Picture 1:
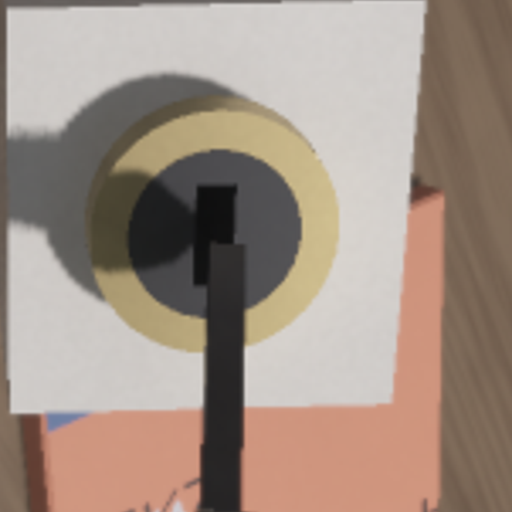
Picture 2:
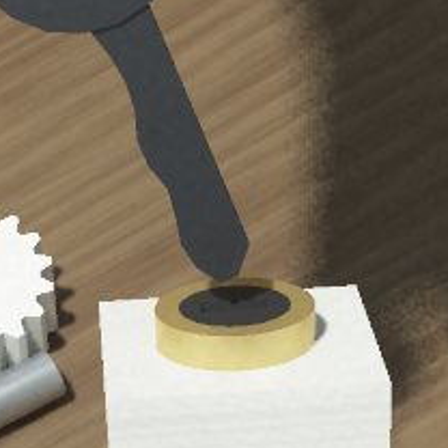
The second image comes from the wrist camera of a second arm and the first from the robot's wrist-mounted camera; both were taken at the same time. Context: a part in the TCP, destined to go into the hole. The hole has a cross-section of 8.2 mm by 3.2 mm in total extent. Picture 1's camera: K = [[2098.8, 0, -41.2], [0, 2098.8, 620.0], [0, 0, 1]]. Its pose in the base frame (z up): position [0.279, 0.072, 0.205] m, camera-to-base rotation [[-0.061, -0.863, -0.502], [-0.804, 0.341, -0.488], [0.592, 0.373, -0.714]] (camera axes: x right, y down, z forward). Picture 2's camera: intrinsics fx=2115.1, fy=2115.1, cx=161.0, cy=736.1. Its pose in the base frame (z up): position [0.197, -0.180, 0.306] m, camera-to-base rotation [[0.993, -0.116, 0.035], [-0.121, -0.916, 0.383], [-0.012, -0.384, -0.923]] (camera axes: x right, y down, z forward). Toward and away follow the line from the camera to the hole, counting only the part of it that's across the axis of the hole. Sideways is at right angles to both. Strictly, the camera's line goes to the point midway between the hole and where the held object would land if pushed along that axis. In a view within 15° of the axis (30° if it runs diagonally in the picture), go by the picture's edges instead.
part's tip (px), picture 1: (226, 258)
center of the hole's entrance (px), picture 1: (214, 235)
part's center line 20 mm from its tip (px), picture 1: (221, 439)
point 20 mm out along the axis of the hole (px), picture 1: (250, 325)
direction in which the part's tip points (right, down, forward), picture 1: [0.10, -0.75, 0.65]
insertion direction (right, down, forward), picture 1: [-0.02, -0.48, 0.88]
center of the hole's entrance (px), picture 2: (234, 305)
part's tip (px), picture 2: (229, 277)
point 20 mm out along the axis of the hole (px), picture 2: (229, 143)
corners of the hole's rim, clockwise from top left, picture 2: (200, 303), (267, 299), (269, 308), (201, 312)
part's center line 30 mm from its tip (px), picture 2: (127, 40)
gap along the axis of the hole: 3.8 mm
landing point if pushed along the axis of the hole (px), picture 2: (230, 307)
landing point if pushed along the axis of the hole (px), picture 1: (219, 242)
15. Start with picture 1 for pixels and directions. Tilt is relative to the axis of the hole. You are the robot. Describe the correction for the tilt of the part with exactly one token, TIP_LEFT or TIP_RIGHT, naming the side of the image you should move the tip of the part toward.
TIP_LEFT
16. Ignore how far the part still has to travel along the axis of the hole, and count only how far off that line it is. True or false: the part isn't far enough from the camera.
False
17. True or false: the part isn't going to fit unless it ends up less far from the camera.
True
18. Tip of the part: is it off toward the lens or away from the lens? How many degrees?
Toward the lens, 17°
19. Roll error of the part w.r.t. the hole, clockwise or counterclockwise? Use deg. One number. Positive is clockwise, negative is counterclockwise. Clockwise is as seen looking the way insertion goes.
0
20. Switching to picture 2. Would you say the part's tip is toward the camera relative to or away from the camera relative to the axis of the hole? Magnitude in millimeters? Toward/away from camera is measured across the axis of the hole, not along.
toward, 0.5 mm
